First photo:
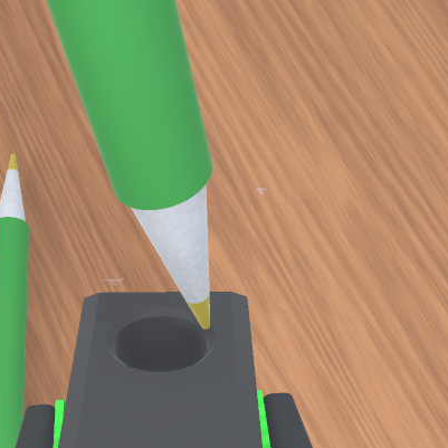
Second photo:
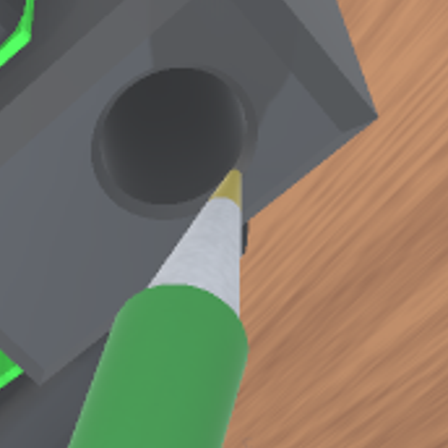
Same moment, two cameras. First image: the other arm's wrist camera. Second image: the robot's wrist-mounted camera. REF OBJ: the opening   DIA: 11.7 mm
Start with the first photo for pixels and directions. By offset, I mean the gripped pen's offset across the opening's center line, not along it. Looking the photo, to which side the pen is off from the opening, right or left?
Right
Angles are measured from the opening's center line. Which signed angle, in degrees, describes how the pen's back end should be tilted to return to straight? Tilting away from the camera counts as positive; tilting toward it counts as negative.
+14°
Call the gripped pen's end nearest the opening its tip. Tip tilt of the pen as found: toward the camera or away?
As found, the tip is tilted 14° away from the camera.
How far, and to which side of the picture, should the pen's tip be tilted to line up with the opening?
12° to the left
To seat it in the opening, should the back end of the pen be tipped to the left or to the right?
right
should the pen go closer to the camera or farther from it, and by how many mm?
closer to the camera, 1.9 mm
